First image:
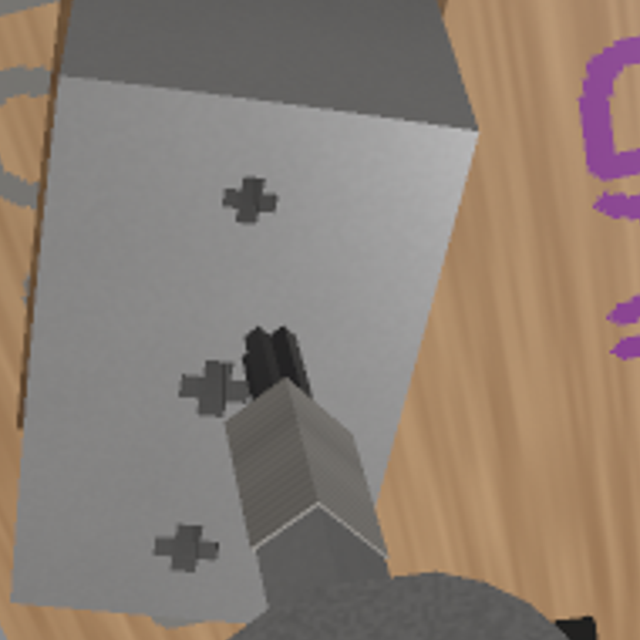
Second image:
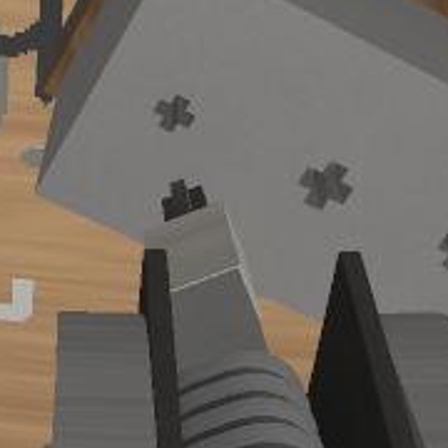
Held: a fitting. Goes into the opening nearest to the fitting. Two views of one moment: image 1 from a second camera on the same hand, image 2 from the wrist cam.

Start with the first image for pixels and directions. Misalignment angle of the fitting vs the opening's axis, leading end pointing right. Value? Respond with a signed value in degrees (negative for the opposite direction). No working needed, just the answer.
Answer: -6.4
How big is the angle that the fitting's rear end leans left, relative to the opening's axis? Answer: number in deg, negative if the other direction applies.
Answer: -6.4
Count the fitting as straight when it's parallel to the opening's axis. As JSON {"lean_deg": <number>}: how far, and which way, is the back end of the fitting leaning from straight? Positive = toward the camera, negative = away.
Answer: {"lean_deg": -3.4}
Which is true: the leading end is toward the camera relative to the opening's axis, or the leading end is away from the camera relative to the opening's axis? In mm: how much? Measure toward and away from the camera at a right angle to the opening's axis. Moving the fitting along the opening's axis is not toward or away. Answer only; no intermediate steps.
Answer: Away, 0.8 mm
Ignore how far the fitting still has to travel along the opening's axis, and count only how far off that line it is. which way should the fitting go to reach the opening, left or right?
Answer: left
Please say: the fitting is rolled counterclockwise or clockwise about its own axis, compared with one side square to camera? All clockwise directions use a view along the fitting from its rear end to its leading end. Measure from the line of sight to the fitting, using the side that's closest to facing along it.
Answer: Counterclockwise
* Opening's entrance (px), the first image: [250, 200]
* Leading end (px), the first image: [268, 345]
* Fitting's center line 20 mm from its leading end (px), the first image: [319, 547]
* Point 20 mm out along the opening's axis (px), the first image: [258, 346]
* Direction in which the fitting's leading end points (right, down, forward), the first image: [-0.21, -0.66, 0.72]
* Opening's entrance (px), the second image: [174, 113]
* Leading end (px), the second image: [183, 197]
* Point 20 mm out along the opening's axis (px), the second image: [173, 208]
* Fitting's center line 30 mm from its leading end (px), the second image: [221, 376]
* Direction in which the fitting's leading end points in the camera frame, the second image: [-0.01, -0.24, 0.97]
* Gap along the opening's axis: 18.8 mm
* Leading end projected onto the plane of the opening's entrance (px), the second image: [182, 109]
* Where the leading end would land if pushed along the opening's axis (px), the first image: [259, 208]
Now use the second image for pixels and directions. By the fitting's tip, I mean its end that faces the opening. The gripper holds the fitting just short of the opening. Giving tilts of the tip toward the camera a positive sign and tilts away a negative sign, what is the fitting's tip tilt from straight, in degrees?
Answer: -5.3°
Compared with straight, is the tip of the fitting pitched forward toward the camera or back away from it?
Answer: The tip is pitched back away from the camera.
